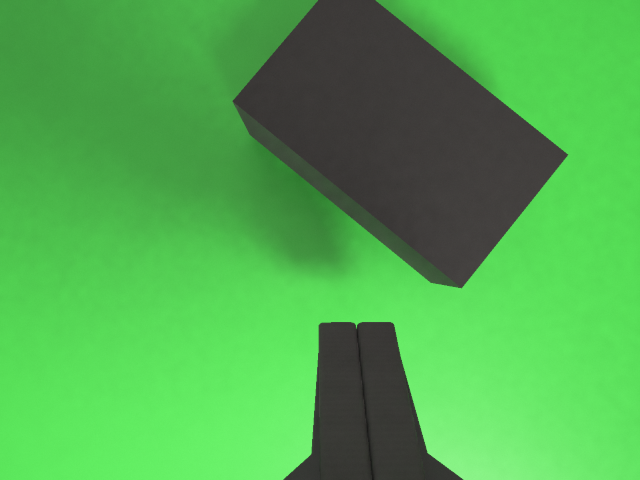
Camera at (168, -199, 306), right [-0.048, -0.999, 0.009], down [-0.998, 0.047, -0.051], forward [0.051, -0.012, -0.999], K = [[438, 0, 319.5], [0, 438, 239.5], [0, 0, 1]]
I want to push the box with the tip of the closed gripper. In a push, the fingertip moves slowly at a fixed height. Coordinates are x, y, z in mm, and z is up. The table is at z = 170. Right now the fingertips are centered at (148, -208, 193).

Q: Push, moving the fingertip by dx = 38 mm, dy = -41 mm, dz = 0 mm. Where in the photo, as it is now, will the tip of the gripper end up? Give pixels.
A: (503, 184)

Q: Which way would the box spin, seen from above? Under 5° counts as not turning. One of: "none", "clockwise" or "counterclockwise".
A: counterclockwise
